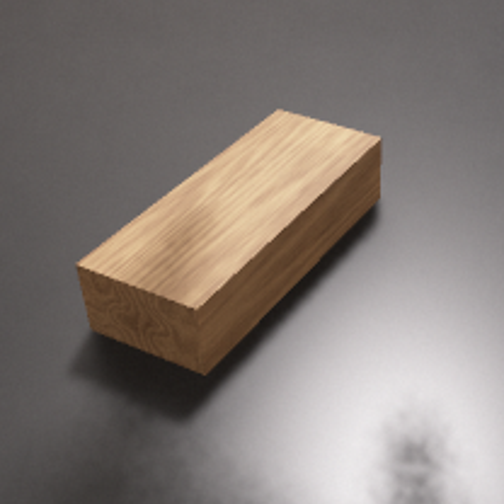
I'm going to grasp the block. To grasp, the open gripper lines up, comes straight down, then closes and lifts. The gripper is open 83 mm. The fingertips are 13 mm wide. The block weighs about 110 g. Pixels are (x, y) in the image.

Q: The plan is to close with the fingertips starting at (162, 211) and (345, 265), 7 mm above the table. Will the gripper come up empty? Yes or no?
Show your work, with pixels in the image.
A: Way in: clear.
The fingers overlap it by 22 mm from their tips.
Width at the pads: 49 mm
Once gripped, the pads press on it head-on.
Weight: about 110 g
Center of mass: (246, 226), 3 mm horizontally from the middle of where it's gripped
The pads can hold that.
Answer: No
